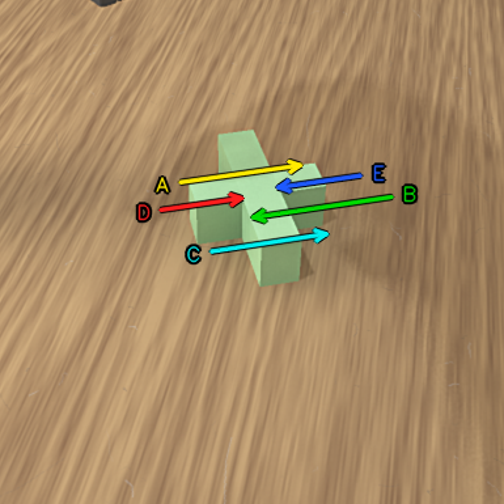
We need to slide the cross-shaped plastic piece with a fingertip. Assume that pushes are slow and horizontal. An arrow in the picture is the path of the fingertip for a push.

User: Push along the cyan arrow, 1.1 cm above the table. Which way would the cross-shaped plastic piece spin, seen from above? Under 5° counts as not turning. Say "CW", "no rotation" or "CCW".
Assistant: CCW
